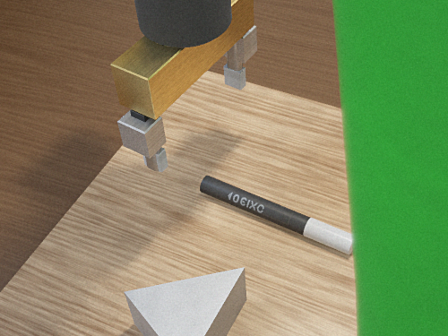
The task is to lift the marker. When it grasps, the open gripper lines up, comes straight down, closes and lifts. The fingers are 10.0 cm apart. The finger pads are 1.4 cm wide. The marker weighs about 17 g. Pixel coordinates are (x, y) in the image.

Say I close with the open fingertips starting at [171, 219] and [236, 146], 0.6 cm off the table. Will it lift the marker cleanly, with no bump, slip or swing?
Yes.
